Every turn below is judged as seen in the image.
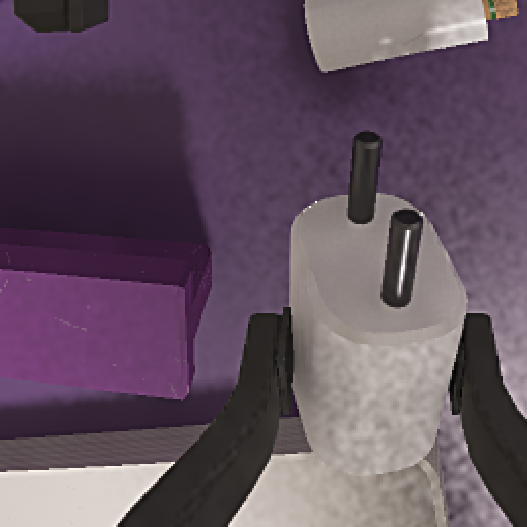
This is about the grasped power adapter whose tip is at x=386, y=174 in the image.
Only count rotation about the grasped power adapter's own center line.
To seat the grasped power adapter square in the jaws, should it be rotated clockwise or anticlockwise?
clockwise
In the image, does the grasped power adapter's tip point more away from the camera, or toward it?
toward
